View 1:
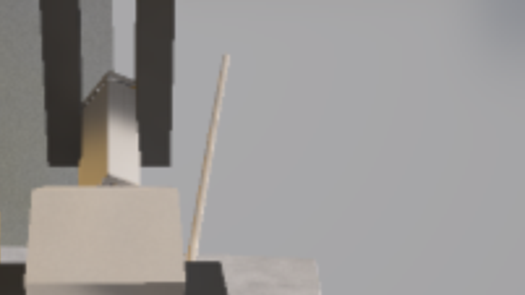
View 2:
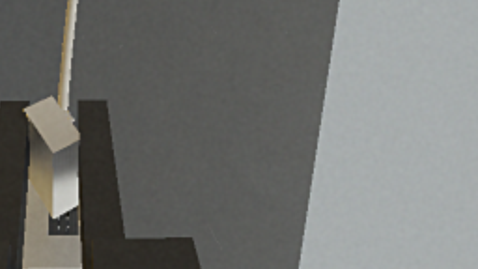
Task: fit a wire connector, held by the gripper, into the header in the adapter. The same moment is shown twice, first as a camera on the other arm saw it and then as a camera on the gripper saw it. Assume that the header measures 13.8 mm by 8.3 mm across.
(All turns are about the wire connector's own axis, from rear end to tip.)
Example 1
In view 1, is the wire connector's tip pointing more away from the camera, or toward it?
toward
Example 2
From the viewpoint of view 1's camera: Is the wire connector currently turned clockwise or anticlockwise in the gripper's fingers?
clockwise
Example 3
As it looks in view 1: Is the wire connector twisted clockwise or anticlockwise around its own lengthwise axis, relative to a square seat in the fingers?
clockwise
